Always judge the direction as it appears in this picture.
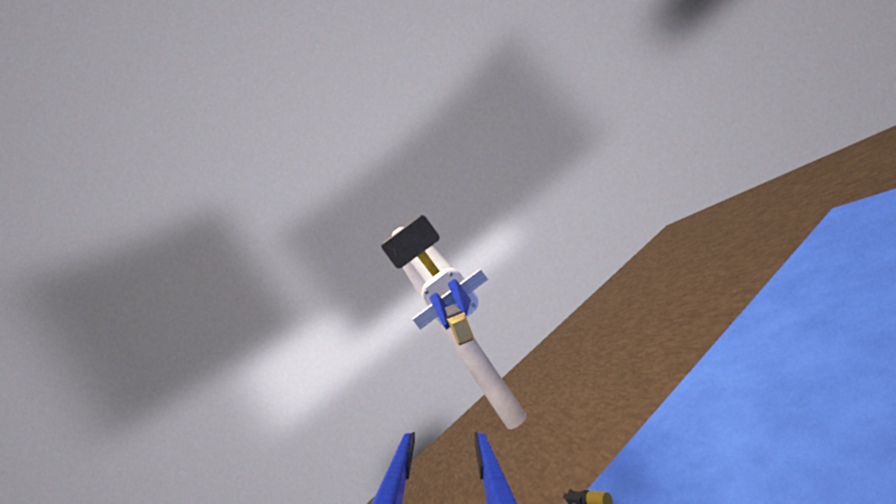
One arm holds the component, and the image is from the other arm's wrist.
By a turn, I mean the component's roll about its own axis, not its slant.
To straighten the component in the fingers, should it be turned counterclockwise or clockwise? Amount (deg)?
15° counterclockwise
